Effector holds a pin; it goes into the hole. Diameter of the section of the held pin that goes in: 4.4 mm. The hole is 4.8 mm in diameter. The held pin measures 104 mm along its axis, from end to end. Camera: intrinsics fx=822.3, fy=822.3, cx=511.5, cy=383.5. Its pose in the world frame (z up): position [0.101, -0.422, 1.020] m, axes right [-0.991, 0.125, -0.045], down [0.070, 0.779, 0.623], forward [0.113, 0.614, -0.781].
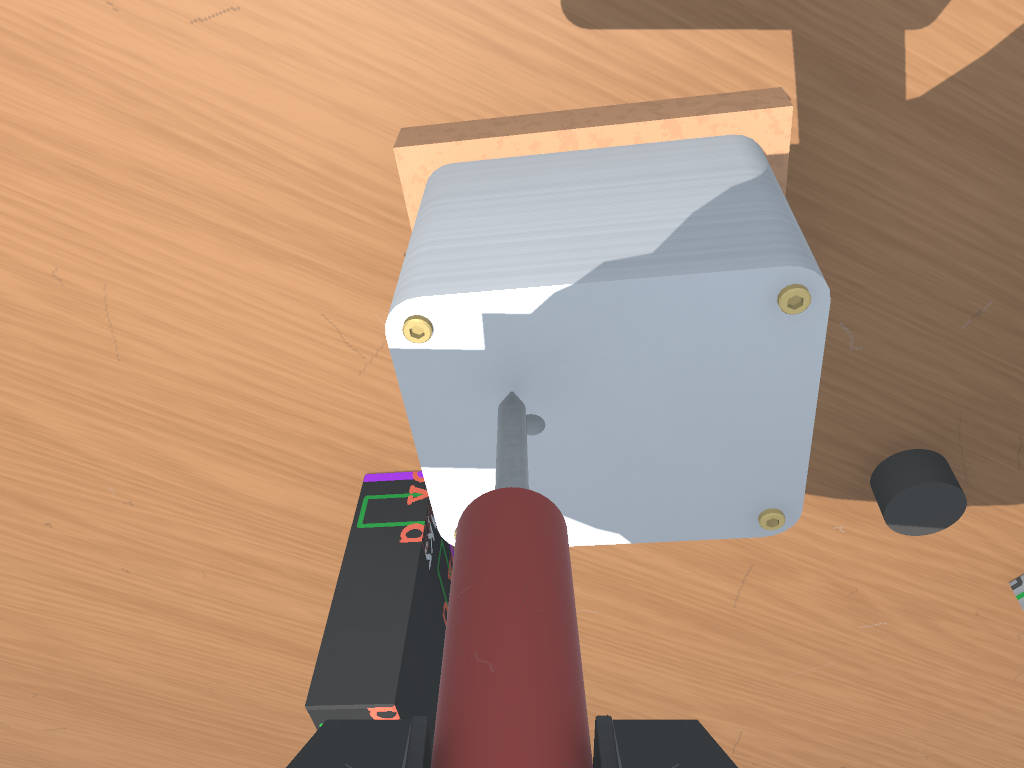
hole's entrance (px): [531, 424]
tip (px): [511, 393]
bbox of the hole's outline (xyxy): [517, 414, 545, 435]
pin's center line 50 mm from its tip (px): [511, 580]
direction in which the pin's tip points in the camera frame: [0.00, -0.40, 0.92]
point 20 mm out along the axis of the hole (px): [527, 512]
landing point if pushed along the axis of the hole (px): [512, 392]
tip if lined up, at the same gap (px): [531, 425]
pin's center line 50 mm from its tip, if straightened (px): [493, 661]
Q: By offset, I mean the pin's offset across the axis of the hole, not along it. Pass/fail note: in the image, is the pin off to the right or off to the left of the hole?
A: Off to the left
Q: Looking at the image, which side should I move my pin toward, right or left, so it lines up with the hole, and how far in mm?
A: Right, 4 mm
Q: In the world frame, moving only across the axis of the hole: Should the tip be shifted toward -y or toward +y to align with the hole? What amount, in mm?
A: +y, 7 mm
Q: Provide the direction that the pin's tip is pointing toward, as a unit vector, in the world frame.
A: [0.07, 0.25, -0.97]
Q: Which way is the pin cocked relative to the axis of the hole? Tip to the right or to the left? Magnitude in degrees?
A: left, 2°
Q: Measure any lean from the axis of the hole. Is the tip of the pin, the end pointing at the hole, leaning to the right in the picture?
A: No
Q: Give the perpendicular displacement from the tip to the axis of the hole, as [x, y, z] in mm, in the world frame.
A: [-2.4, 7.4, 0.0]
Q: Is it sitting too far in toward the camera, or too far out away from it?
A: Too far in toward the camera
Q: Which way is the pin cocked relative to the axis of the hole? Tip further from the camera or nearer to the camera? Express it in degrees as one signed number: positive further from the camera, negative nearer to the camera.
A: 15
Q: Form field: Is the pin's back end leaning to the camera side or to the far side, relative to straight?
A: The back end leans 15° to the camera side.
